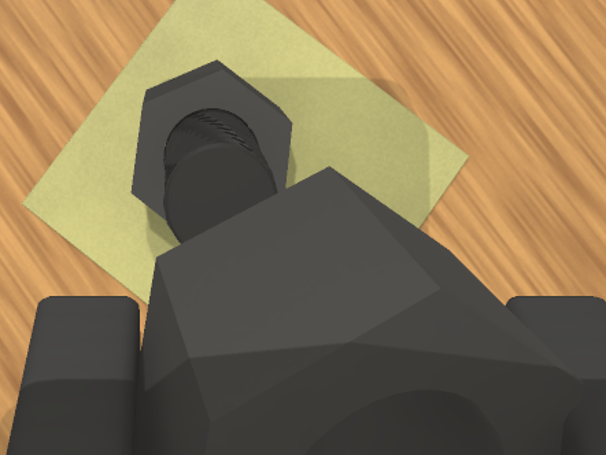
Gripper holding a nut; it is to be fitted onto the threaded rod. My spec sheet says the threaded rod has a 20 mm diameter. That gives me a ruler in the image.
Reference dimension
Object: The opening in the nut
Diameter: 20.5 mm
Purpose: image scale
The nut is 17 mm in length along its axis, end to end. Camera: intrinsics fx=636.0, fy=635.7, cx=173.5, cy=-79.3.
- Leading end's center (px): (294, 334)
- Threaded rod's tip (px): (221, 202)
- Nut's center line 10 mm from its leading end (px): (343, 425)
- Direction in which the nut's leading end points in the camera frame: [-0.25, -0.16, 0.96]
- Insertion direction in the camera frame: [0.00, 0.09, 1.00]
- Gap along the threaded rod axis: 43.2 mm
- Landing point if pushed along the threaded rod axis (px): (246, 191)
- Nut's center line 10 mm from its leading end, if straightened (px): (316, 399)

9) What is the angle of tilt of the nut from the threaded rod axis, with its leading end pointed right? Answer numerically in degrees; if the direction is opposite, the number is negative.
-10

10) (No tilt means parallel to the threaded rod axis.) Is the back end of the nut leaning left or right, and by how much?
Right, 10°

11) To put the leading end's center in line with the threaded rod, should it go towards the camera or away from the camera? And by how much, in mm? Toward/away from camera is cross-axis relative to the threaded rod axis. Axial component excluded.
0.6 mm away

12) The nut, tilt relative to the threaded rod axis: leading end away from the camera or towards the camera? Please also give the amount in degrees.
18 degrees towards

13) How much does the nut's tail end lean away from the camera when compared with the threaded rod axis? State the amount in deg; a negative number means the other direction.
18
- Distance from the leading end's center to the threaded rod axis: 4.5 mm
